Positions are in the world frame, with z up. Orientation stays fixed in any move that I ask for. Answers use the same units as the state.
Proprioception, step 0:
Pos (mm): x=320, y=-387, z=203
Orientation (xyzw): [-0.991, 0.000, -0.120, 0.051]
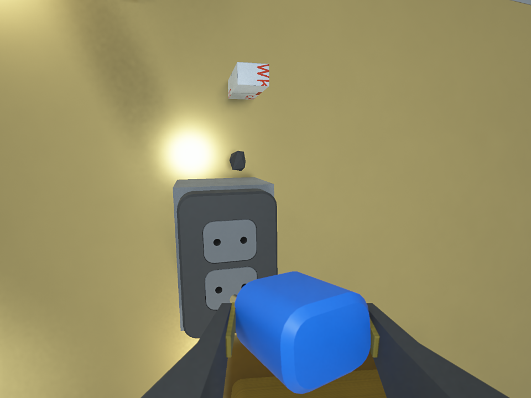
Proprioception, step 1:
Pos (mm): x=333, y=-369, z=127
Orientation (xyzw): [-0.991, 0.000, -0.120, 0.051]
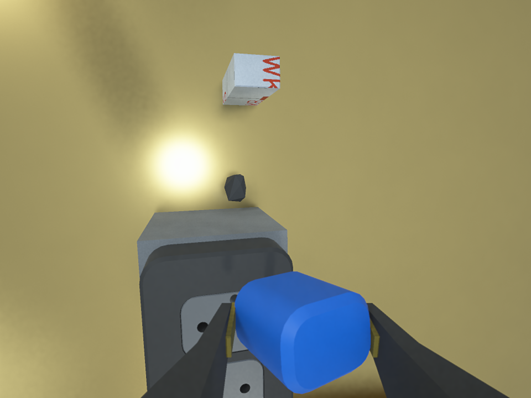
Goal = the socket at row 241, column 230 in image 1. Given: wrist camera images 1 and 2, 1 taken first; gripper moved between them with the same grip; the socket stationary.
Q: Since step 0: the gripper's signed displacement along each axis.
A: x=13, y=18, z=-76

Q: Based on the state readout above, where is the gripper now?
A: x=333, y=-369, z=127
